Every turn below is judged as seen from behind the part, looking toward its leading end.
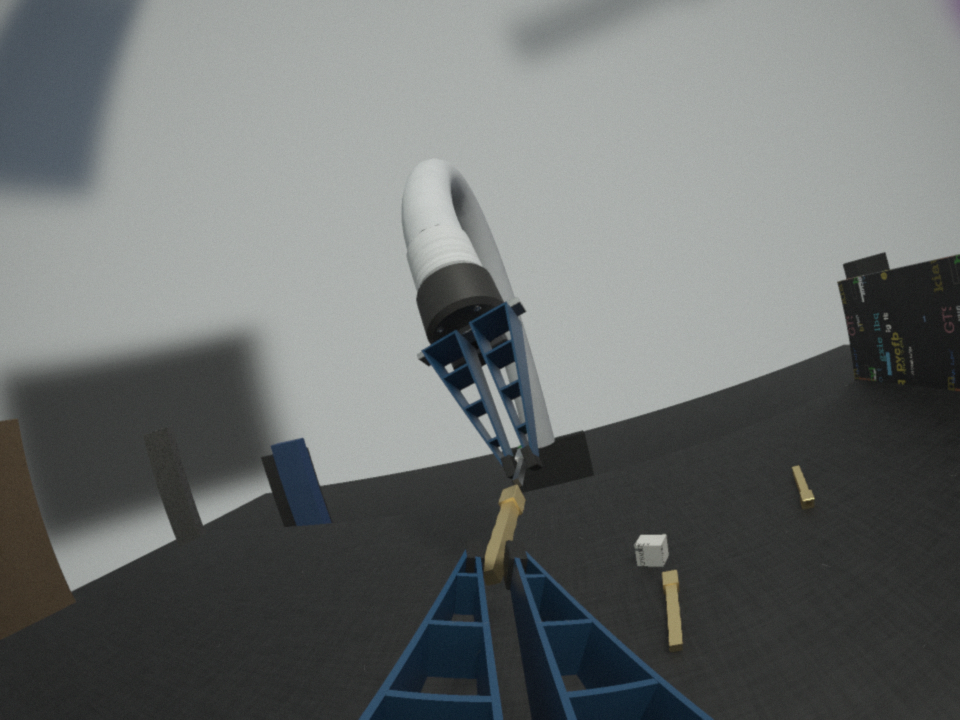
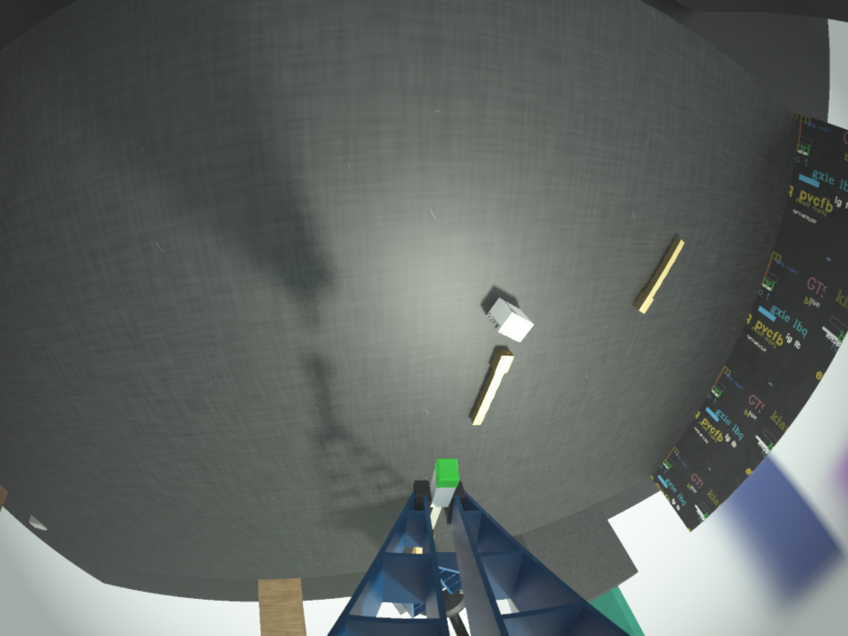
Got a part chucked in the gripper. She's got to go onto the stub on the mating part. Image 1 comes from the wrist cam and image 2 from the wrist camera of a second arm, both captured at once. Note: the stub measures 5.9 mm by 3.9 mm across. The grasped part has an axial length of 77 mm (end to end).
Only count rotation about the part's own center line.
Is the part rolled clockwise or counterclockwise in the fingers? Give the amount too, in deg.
counterclockwise, 32°
